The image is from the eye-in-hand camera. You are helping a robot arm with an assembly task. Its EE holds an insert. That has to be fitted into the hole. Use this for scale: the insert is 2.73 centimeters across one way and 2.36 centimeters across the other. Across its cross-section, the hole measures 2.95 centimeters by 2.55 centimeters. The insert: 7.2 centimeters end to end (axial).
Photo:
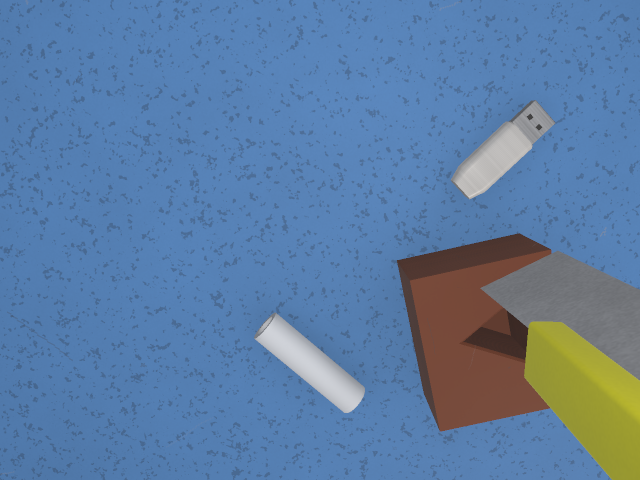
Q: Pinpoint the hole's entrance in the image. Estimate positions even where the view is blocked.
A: [510, 332]

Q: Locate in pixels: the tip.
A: [526, 289]

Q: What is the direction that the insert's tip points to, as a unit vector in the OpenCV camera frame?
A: [-0.09, -0.23, 0.97]

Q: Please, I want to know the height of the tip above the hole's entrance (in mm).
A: 19.3

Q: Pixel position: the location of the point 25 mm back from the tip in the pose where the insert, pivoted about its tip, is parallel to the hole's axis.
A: [560, 315]

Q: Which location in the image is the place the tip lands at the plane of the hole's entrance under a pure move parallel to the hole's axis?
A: [505, 274]

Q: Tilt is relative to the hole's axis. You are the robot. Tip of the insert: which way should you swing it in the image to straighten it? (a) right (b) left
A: a

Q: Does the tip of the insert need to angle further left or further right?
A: Further right

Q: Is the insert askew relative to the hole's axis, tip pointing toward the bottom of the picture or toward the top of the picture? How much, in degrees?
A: 2° up

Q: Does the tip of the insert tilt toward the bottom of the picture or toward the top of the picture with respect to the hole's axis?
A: Up

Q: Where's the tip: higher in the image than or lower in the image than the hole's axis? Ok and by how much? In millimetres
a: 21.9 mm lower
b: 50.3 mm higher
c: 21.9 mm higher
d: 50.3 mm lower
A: c

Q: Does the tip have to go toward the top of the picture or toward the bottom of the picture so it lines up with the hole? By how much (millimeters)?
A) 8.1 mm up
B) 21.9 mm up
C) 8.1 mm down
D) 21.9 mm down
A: D

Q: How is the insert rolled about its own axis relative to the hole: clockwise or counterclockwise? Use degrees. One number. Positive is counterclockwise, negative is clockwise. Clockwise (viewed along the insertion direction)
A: -17

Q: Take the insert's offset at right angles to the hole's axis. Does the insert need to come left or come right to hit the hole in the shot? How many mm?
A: Right, 3.0 mm

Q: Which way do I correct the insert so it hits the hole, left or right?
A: right
